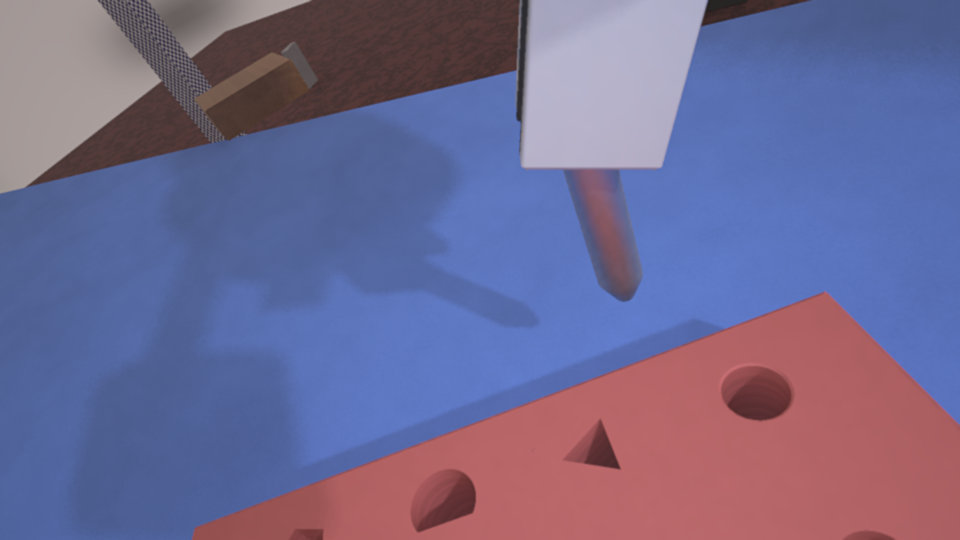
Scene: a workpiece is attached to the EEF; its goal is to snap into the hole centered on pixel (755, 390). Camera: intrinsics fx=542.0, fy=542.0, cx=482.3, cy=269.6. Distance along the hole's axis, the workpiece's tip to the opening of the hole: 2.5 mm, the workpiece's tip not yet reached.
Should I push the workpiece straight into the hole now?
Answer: No. Swing the workpiece's top 2 deg closer to the camera, pivoting on its tip. Shift the workpiece 19 mm right and 23 mm closer to the camera. Then push it straight in.
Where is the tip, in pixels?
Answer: [625, 294]
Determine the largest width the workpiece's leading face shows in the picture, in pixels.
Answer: 19 px
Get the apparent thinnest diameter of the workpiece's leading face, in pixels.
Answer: 13 px
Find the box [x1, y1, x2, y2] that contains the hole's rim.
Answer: [720, 364, 791, 419]
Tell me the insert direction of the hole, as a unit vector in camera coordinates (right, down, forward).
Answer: [0.35, 0.69, 0.63]
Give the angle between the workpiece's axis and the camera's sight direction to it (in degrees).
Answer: 45 deg
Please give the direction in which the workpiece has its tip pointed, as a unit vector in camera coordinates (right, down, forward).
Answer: [0.35, 0.71, 0.61]
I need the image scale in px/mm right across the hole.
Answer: 6.7
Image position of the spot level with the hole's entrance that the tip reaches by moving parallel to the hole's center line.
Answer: [627, 303]
